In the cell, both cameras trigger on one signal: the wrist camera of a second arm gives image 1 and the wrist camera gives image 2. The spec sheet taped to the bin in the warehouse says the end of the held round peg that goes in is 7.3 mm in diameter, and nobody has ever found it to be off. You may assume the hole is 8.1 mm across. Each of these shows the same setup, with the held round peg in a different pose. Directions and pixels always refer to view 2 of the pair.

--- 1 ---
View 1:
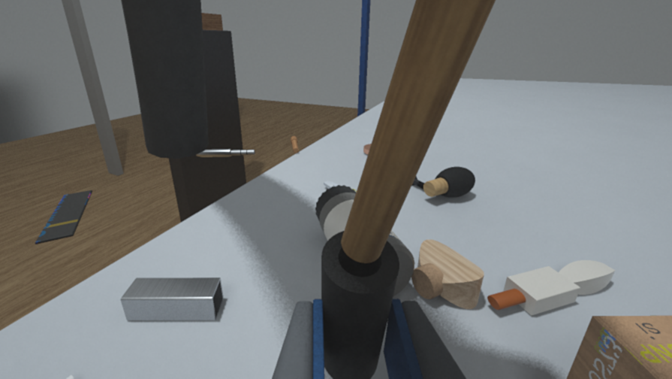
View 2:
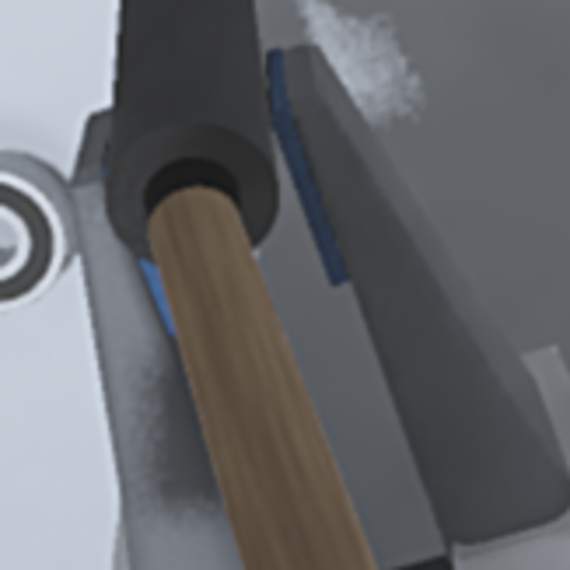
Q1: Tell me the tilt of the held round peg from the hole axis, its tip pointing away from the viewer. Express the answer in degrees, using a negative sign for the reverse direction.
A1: 0

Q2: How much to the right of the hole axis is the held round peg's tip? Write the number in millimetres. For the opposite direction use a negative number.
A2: 0

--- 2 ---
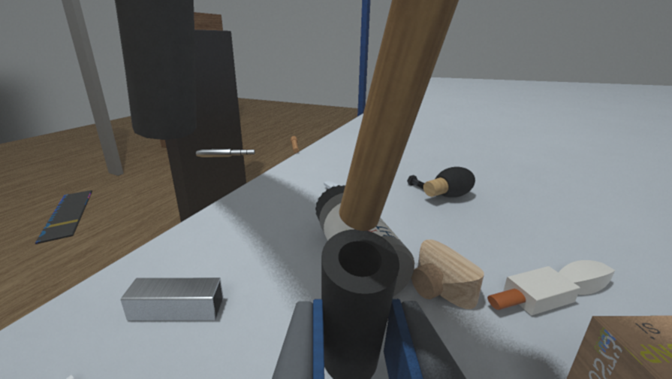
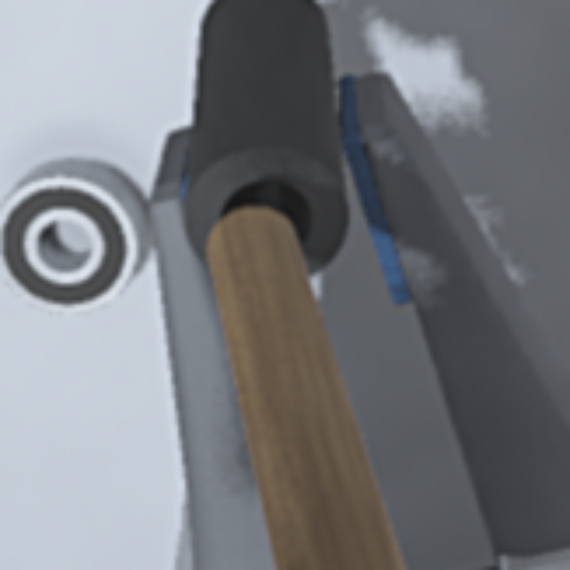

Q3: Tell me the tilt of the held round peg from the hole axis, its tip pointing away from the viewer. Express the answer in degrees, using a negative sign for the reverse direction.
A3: 2

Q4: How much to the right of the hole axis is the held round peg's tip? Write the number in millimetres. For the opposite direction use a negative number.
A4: -1
